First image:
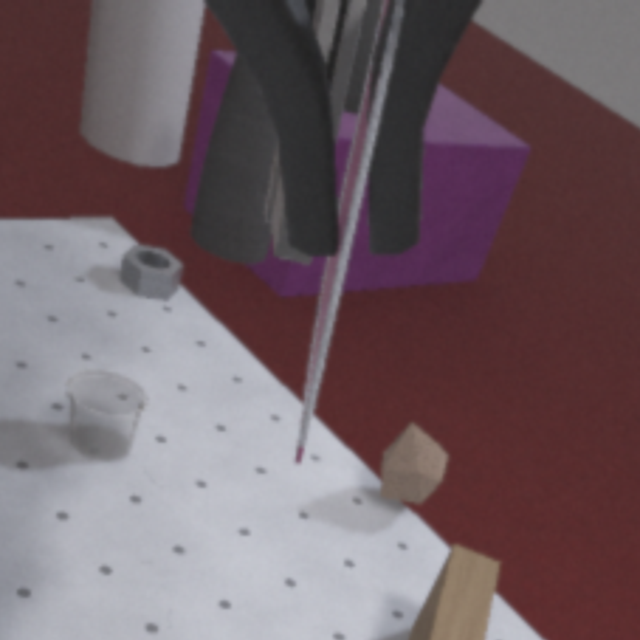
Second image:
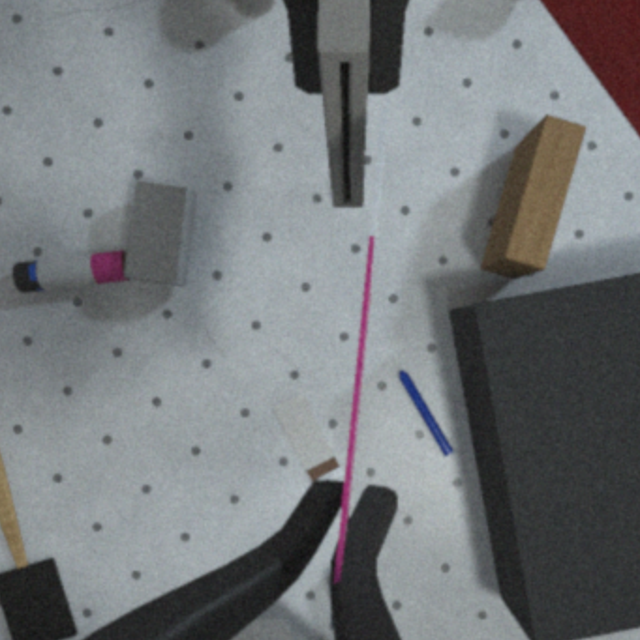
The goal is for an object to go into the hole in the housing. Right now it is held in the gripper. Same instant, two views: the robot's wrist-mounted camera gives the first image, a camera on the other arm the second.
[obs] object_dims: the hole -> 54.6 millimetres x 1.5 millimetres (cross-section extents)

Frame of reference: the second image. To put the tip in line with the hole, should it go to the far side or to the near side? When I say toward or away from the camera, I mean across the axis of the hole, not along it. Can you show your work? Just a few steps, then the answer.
Tip at (380, 168), hole at (346, 148)
Gap along the axis ≈ 0.2 mm
Pushed straight in, it lands at (380, 167)
Its miss has a component of 19.3 px to the far side
Scale that way ≈ 2.28 px/mm
Offset = 19.3 / 2.28 = 8.5 mm
=> Near side
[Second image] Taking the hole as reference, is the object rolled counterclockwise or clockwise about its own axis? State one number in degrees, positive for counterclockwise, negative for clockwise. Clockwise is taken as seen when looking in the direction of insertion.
0
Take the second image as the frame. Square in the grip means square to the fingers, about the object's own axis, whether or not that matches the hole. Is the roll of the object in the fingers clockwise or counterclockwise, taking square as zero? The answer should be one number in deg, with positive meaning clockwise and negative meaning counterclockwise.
+15
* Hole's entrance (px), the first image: (326, 91)
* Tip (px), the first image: (352, 152)
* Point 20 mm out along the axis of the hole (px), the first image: (332, 105)
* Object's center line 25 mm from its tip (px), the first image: (350, 173)
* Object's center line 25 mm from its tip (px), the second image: (369, 283)
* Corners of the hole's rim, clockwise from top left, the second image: (339, 66), (348, 66), (350, 201), (344, 201)
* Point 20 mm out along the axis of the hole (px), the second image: (345, 246)
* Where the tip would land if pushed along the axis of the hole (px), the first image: (352, 151)
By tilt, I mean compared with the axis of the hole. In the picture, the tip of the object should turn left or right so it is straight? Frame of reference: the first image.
left
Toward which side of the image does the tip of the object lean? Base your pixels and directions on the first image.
Right
